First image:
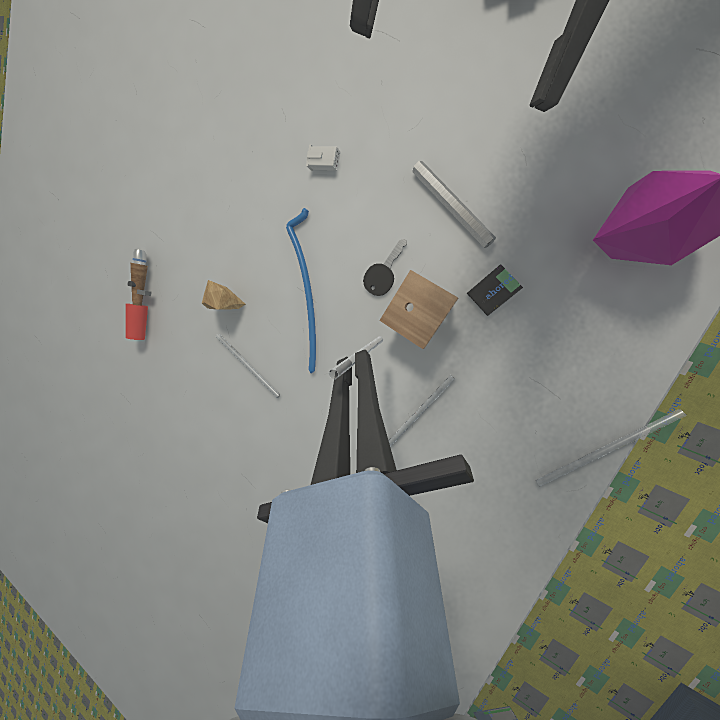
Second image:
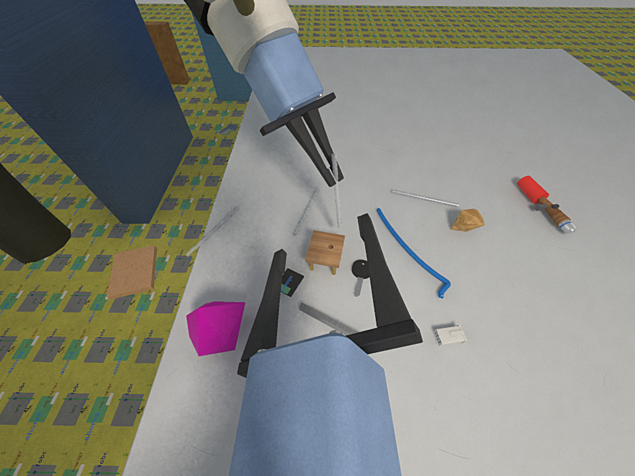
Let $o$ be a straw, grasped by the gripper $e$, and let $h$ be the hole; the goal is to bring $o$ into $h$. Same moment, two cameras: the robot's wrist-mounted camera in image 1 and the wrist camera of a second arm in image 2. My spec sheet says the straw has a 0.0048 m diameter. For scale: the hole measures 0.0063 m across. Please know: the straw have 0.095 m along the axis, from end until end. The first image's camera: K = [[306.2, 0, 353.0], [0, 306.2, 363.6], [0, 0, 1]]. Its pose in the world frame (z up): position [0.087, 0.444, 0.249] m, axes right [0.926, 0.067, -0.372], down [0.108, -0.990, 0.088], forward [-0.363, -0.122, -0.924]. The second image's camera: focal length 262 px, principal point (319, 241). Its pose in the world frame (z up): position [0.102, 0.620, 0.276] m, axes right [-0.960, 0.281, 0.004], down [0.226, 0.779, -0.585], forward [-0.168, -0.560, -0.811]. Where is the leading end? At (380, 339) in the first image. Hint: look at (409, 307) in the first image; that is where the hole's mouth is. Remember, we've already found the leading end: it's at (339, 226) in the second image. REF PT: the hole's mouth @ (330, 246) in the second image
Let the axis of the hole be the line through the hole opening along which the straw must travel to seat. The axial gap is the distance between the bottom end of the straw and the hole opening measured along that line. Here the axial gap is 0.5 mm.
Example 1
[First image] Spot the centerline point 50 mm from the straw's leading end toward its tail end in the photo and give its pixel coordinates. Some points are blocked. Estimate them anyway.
(361, 353)
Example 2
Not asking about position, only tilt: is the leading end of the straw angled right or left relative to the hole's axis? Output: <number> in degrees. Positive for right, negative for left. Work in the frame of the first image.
-4.0
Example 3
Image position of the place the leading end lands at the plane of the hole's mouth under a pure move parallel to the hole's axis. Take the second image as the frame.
(339, 226)
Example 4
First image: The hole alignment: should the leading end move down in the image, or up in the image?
Up
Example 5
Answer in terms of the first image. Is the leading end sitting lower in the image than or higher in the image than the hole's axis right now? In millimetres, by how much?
Lower, 23 mm
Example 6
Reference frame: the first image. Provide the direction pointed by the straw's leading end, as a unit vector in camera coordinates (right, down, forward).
[0.30, -0.24, 0.92]
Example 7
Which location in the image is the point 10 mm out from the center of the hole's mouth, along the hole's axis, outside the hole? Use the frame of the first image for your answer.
(406, 305)
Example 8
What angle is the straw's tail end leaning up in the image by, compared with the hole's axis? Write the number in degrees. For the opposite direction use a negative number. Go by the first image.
-8.7
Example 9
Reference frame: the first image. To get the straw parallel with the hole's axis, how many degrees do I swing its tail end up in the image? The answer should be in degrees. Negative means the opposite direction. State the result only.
8.7
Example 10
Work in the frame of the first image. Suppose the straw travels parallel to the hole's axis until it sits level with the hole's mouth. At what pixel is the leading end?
(380, 339)
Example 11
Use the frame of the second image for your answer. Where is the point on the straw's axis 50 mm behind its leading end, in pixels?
(337, 193)
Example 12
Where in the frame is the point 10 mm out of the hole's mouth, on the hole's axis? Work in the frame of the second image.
(331, 241)
